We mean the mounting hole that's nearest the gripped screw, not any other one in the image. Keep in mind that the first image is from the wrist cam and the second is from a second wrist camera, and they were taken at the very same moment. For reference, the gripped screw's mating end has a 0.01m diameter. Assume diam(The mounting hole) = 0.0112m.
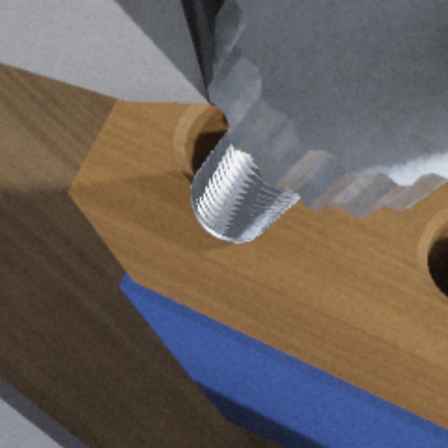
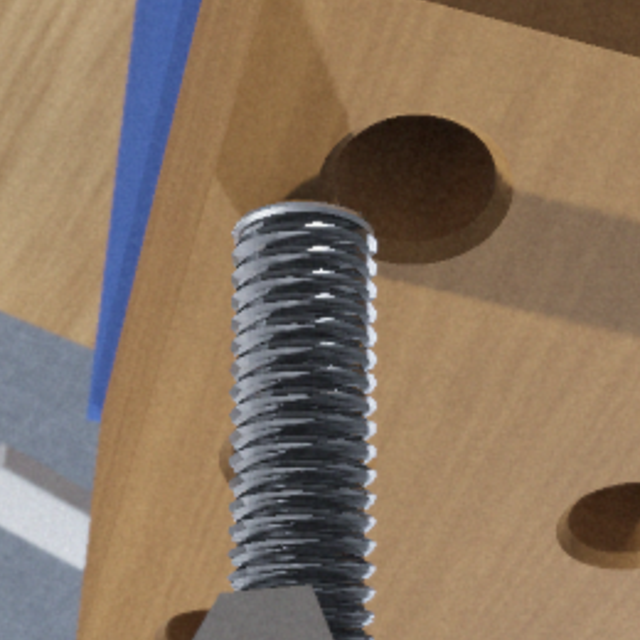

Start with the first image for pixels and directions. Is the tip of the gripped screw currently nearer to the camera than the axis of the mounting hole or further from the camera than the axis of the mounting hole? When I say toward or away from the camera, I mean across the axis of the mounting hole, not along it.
Nearer

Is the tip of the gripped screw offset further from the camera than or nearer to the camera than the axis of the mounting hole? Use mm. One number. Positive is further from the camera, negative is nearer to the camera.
-7

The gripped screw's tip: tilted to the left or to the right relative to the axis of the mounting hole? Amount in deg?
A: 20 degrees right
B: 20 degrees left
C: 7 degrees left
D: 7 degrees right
B

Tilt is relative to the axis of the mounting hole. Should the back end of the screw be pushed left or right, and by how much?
Left, 20°

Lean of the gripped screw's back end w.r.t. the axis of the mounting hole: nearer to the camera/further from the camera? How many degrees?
Nearer, 10 degrees
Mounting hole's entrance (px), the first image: [232, 142]
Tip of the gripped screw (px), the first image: [231, 200]
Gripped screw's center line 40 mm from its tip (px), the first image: [355, 65]
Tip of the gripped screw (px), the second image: [304, 229]
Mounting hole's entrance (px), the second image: [414, 192]
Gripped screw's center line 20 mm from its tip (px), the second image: [301, 515]
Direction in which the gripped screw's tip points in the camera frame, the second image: [0.01, -0.99, 0.11]
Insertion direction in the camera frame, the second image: [0.02, -0.88, 0.47]
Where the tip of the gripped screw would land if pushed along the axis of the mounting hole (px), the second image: [305, 209]
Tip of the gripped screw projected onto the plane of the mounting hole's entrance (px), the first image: [233, 206]

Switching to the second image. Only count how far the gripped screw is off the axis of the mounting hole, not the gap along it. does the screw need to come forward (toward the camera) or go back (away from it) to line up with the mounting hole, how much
forward, 2 mm

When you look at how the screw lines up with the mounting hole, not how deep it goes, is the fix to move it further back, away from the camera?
No
